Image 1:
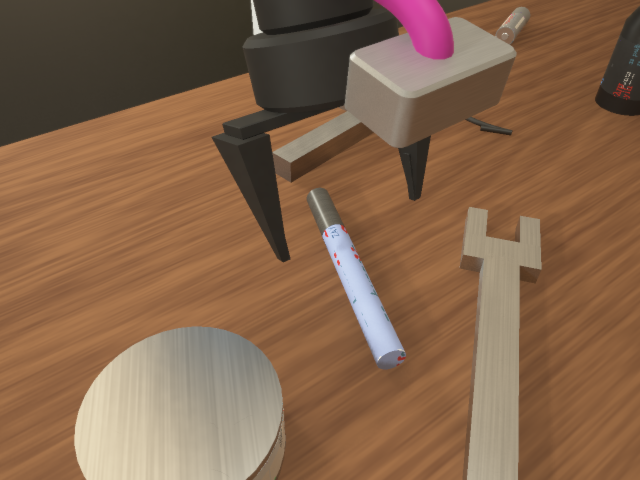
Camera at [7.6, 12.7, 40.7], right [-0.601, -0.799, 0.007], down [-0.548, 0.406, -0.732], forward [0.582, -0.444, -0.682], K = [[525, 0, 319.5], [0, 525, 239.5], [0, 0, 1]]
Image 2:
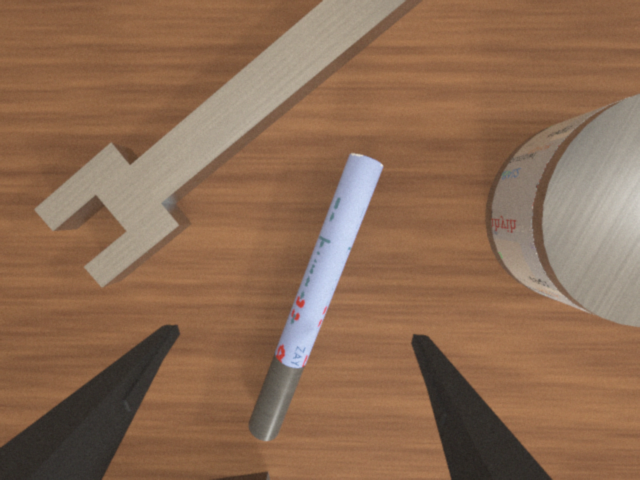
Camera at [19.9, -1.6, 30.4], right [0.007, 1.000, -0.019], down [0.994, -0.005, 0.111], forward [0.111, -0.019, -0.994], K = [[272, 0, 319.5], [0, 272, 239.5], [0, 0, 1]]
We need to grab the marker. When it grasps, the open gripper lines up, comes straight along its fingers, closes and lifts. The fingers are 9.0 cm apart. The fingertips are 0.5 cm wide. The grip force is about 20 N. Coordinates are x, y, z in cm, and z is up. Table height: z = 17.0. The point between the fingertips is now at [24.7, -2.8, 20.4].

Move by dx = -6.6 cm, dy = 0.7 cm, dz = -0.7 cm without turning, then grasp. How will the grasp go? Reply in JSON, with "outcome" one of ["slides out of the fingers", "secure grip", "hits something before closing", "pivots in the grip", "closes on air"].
{"outcome": "closes on air"}

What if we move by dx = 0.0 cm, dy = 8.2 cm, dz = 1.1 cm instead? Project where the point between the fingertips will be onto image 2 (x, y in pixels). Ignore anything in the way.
[531, 348]

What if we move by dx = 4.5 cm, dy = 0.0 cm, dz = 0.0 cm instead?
[296, 439]

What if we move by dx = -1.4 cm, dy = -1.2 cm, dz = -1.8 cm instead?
[271, 286]

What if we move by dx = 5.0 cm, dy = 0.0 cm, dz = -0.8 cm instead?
[299, 433]

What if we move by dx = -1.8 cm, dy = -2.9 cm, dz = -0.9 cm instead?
[227, 281]

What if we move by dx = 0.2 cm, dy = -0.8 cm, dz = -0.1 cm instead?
[274, 337]
